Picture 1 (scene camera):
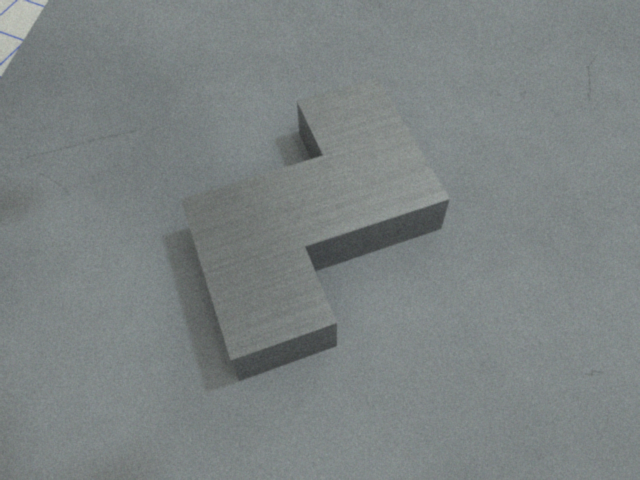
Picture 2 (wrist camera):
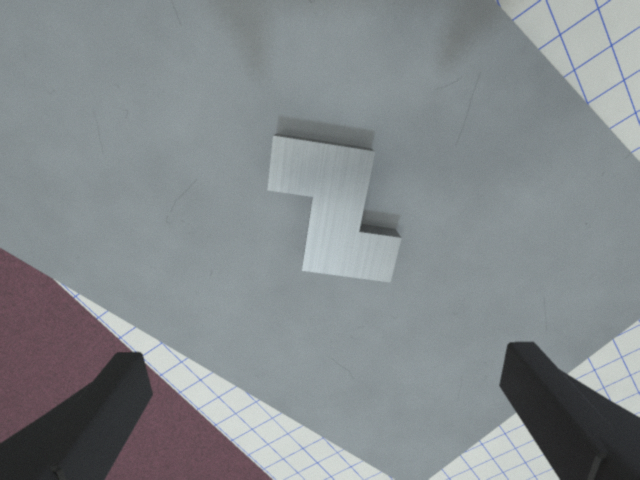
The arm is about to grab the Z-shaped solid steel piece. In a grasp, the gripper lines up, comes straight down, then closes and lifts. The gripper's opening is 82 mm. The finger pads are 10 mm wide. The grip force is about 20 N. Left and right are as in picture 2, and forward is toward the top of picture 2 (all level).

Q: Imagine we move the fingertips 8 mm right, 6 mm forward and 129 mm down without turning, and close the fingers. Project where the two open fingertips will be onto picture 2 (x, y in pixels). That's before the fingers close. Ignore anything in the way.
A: [262, 204] and [406, 200]

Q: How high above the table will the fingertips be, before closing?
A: 5 mm

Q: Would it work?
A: Yes
